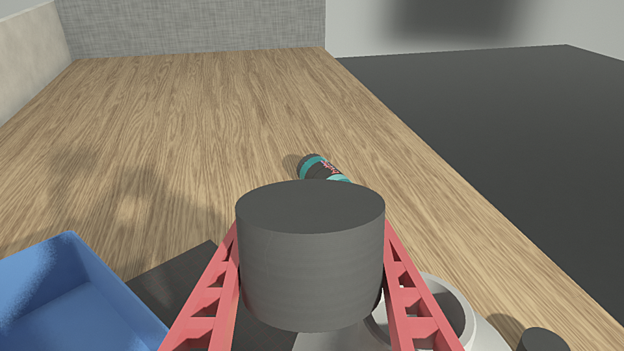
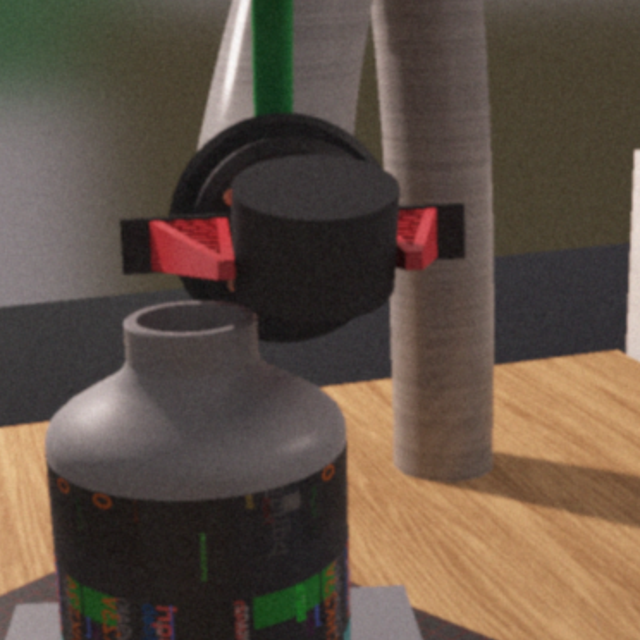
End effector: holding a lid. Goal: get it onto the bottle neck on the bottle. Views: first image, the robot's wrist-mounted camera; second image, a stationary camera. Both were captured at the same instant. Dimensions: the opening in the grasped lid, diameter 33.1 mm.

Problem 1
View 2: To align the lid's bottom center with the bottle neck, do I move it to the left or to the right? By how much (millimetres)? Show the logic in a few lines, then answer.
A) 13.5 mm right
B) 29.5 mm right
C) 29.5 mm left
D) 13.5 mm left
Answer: Bottom at (313, 284), bottle neck at (190, 317)
Gap along the axis ≈ 7.0 mm
Pushed straight on, it lands at (314, 312)
Its miss has a component of 124.2 px to the right
Scale that way ≈ 4.21 px/mm
Offset = 124.2 / 4.21 = 29.5 mm
Final answer: C
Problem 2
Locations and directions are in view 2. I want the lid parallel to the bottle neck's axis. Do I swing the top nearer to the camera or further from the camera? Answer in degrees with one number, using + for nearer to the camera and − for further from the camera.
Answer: -14
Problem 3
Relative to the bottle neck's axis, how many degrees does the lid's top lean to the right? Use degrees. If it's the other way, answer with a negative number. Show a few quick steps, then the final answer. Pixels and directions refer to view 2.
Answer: Bottom at (313, 284)
20 mm back along its center line: (314, 206)
If it were straight, that would be at (311, 200)
The difference has a component of 2.2 px to the right
At about 4.36 px/mm, that's 2.2 / 4.36 = 0.5 mm
Its top leans asin(0.5 / 20) = 1° that way, so its bottom points to the left
Final answer: 1
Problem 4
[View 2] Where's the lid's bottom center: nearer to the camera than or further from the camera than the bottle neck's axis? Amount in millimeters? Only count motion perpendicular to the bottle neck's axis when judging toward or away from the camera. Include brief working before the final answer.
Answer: View 2: bottom at (313, 284), bottle neck at (190, 317)
View 1: bottom at (311, 286), bottle neck at (416, 308)
Let g be the gap along the axis, d the offset away from view 2's camera, and s the offset to the right in view 2
s ≈ 29.5 mm
In view 2 it looks 6.2 mm out along the axis: 0.96 g + 0.26 d - 0.01 s = 6.2
In view 1 it looks -2.1 mm out along the axis: 0.68 g - 0.7 d - 0.24 s = -2.1
Solving: g = 6.9 mm, d = -0.4 mm
Final answer: 0.4 mm nearer
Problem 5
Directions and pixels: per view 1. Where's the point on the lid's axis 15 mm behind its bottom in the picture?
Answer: (310, 237)
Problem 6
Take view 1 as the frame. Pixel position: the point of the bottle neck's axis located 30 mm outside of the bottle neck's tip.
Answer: (433, 223)
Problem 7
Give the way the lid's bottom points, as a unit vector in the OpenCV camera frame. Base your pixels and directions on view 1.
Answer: [0.02, 0.96, 0.29]
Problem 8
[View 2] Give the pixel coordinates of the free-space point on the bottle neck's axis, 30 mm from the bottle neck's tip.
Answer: (183, 192)
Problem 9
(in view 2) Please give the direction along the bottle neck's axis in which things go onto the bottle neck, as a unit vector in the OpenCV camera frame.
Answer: [0.04, 0.97, 0.25]
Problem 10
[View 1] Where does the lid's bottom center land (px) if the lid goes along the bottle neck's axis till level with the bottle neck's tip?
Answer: (311, 304)
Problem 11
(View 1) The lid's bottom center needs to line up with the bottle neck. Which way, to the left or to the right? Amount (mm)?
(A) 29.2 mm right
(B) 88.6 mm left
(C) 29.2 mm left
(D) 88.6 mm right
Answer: A
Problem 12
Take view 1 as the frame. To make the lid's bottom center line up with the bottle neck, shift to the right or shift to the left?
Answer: Right
